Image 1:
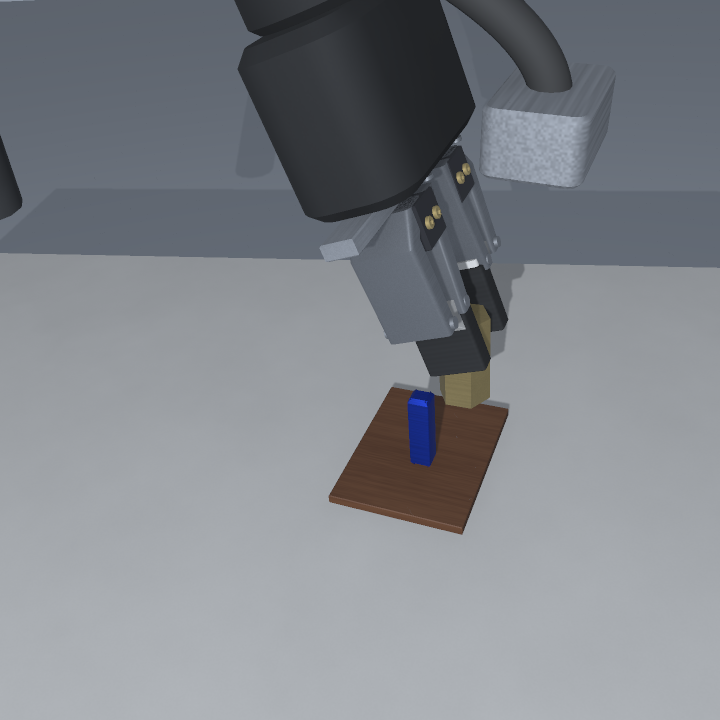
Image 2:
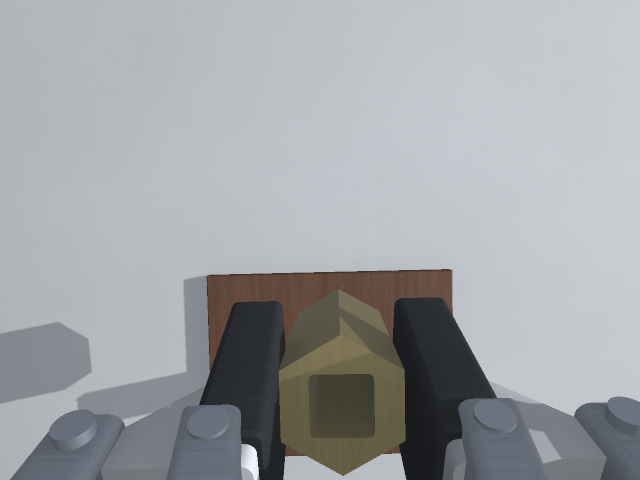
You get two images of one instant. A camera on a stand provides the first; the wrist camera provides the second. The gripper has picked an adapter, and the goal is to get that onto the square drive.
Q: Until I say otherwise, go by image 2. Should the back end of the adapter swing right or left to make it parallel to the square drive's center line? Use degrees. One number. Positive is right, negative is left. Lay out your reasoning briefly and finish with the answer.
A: Leading end at [339, 334]
30 mm back along its center line: [340, 382]
If it were straight, that would be at [347, 378]
The difference has a component of 7.0 px left
At about 5.82 px/mm, that's 7.0 / 5.82 = 1.2 mm
Its back end leans asin(1.2 / 30) = 2° that way, so its leading end points right
So: 2
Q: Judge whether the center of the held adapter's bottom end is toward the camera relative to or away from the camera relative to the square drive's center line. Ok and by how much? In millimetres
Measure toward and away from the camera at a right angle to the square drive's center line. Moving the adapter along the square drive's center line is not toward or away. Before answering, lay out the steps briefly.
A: Image 2: leading end at [339, 334], square drive at [363, 405]
Image 1: leading end at [464, 393], square drive at [420, 395]
Let g be the gap along the axis, d the offset away from image 2's camera, and s the offset to the right in image 2
s ≈ -2.0 mm
In image 2 it looks -16.9 mm out along the axis: 0.4 g + 0.92 d + 0.02 s = -16.9
In image 1 it looks -0.1 mm out along the axis: 0.78 g + 0.1 d - 0.62 s = -0.1
Solving: g = 0.7 mm, d = -18.6 mm
So: Toward, 18.6 mm
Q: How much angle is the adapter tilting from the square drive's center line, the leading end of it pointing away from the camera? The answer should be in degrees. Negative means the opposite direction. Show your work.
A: If it were straight, the adapter would be seen about 15° from end-on
It's seen about 16° from end-on
Its back end leans 16 - 15 = 1° away from the camera, so its leading end points toward the camera
So: -1
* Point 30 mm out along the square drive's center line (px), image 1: [418, 337]
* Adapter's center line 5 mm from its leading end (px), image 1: [464, 384]
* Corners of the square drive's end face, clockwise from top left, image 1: [415, 388], [432, 391], [426, 402], [409, 399]
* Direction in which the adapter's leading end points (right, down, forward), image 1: [0.09, 0.83, 0.56]
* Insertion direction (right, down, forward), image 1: [0.08, 0.80, 0.59]
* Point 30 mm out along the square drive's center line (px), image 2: [380, 477]
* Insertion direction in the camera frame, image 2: [0.00, -0.04, 1.00]
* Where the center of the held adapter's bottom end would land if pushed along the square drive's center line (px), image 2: [339, 333]
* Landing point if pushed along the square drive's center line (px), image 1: [464, 395]
